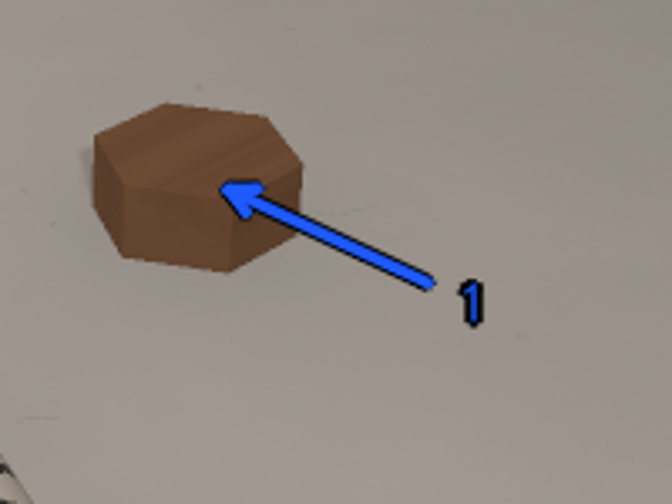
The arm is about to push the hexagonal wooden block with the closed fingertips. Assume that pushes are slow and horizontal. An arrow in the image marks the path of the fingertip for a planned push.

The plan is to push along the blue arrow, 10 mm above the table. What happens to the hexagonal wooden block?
It slides along with almost no turn.

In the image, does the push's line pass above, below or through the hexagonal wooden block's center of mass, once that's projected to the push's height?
Through it

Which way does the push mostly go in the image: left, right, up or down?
left

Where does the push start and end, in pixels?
From (428, 283) to (227, 189)
